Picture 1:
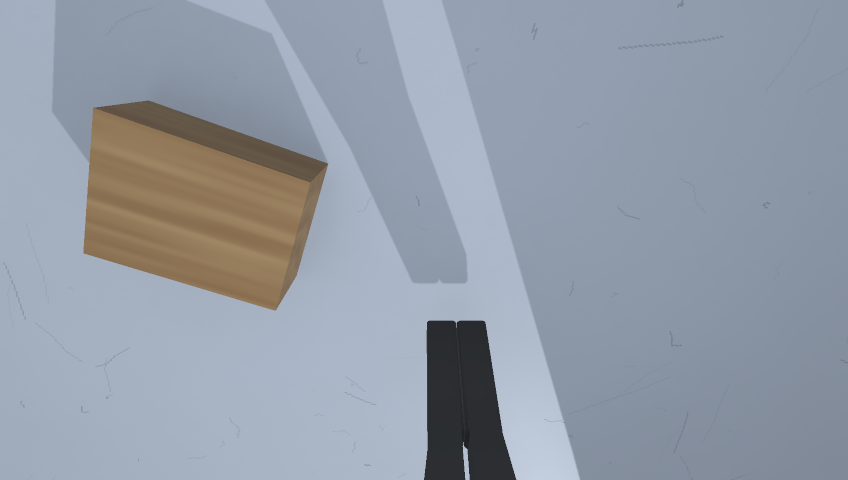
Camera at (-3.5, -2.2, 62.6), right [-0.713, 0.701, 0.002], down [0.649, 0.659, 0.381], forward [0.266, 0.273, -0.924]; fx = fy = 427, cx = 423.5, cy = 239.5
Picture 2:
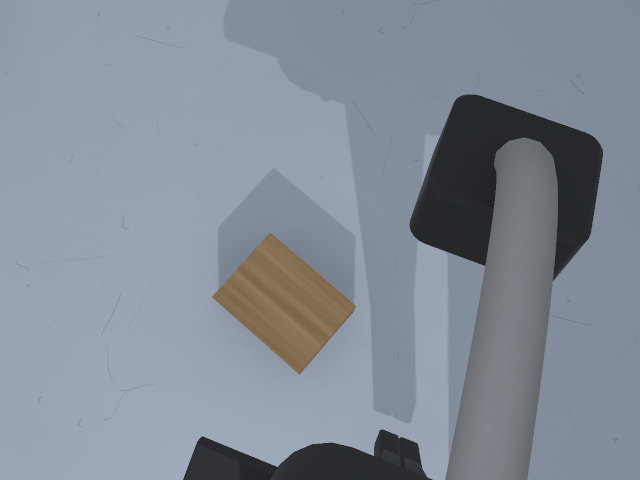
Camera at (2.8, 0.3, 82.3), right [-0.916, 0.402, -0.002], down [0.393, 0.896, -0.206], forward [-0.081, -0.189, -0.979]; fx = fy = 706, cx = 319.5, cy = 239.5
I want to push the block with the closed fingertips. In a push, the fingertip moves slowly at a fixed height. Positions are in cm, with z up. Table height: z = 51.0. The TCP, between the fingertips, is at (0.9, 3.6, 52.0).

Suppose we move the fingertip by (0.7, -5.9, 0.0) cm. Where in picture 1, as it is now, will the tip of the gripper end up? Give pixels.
(282, 208)

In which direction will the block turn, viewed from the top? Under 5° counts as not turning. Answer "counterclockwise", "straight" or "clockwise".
counterclockwise
